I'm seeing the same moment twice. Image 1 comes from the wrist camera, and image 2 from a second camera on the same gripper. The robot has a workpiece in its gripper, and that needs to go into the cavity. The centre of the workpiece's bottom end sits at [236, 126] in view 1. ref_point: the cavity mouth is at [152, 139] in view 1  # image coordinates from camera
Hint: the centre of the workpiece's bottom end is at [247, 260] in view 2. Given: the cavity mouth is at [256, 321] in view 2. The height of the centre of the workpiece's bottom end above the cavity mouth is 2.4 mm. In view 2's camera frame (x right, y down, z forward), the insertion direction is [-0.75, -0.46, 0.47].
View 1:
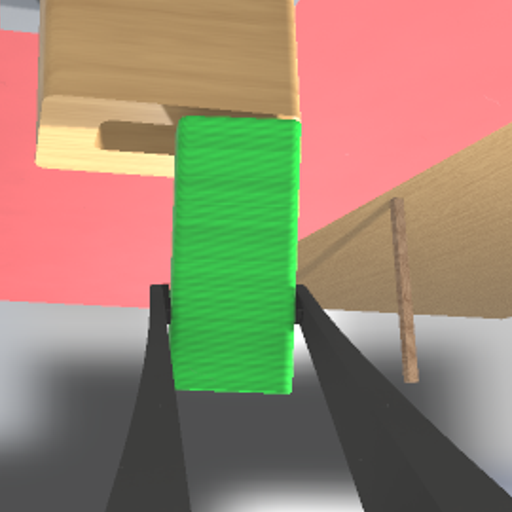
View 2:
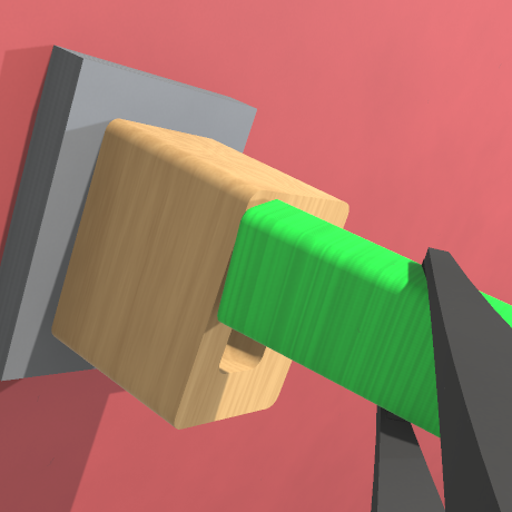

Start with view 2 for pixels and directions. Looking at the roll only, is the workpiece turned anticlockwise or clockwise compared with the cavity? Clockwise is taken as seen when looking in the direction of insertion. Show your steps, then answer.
Across its tip, its midline runs from [233, 312] to [262, 204]
Matched to the cavity, that would run from [228, 315] to [267, 203]
So it's rolled about 10° anticlockwise
=> anticlockwise
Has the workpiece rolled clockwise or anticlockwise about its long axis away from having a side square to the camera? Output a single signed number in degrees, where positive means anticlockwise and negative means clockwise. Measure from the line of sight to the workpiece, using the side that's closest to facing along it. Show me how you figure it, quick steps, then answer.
Across its tip, its midline runs from [233, 312] to [262, 204]
Square to the camera, that would run from [221, 315] to [274, 205]
So it's rolled about 26° anticlockwise
=> 26
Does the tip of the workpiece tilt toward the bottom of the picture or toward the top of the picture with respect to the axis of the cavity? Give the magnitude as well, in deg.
3° down
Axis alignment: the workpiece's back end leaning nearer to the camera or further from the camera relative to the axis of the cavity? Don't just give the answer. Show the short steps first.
If it were straight, the workpiece would be seen about 55° from end-on
It's seen about 66° from end-on
Its back end leans 66 - 55 = 11° further from the camera, so its tip points nearer to the camera
=> further
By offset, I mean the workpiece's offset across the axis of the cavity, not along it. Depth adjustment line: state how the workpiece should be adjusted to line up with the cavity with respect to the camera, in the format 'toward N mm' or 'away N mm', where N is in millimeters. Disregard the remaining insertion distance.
away 22.7 mm
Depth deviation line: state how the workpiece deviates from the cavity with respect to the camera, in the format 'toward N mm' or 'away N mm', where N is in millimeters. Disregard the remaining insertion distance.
toward 22.7 mm
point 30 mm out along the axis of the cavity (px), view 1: [153, 236]
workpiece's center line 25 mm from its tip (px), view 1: [233, 217]
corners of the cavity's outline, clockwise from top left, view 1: [101, 119], [217, 129], [198, 157], [92, 149]
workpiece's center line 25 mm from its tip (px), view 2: [329, 300]
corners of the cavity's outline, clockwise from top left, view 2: [253, 267], [295, 268], [258, 368], [215, 375]
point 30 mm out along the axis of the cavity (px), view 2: [336, 370]
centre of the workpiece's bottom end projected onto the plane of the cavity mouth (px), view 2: [241, 256]
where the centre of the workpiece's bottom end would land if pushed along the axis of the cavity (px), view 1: [236, 118]
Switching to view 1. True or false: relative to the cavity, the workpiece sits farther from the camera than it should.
False
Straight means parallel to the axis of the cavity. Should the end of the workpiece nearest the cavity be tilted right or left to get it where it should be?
left
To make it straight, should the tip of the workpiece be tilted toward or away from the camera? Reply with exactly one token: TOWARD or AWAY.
AWAY
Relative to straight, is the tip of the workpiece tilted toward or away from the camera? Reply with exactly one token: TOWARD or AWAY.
TOWARD
